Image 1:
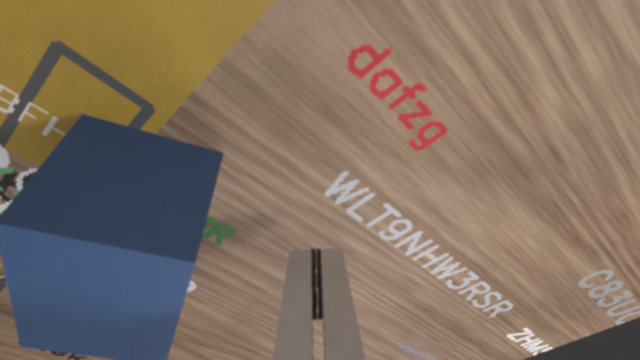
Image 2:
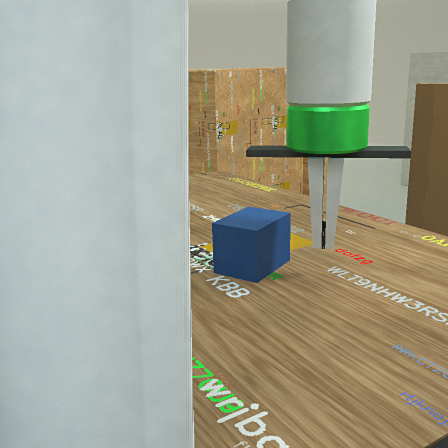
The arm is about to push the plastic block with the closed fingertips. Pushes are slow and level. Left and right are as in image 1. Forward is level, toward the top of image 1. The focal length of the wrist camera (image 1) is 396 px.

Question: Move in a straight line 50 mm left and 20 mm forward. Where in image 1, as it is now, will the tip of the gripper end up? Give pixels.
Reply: [148, 215]

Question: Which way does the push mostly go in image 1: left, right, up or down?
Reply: left

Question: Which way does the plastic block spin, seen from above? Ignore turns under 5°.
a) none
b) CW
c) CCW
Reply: c
